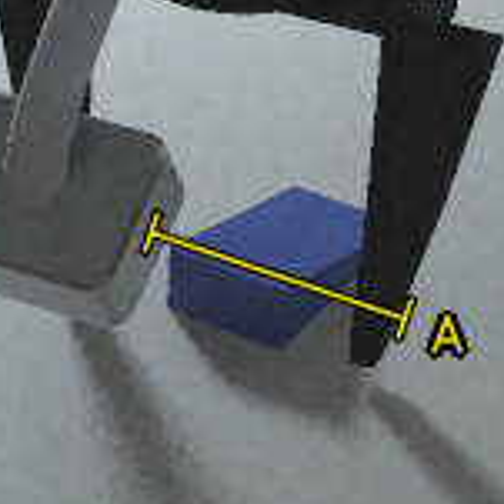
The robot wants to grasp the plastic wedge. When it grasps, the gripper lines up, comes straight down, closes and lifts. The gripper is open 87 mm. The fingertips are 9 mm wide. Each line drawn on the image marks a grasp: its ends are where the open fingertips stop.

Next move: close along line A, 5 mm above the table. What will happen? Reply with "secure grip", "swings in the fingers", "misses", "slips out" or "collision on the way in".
secure grip
